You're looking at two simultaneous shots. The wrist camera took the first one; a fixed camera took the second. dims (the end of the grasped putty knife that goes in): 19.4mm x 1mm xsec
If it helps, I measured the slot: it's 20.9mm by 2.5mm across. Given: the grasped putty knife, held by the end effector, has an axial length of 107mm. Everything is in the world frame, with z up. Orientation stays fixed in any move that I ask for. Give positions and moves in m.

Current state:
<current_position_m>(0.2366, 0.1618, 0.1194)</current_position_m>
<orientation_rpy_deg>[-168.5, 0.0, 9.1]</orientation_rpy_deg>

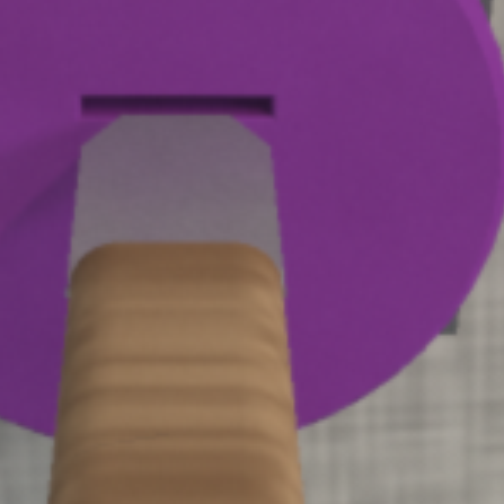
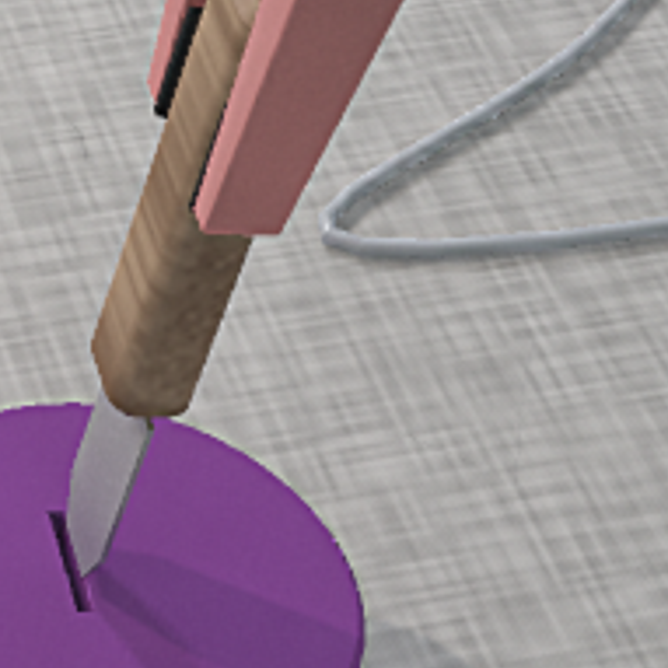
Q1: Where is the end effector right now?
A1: (0.2366, 0.1618, 0.1194)
